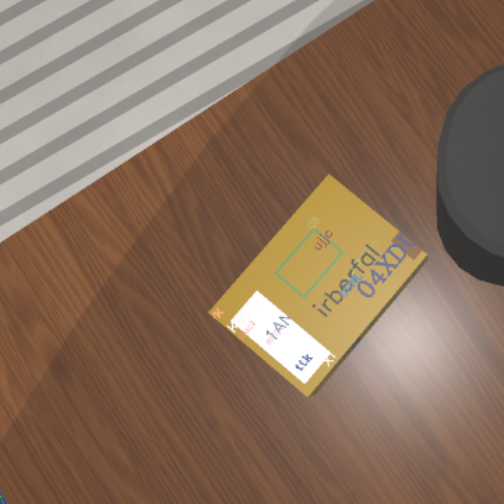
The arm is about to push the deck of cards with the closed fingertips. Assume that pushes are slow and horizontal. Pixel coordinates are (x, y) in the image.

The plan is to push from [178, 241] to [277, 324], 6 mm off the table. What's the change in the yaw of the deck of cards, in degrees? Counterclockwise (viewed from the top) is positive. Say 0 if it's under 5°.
30
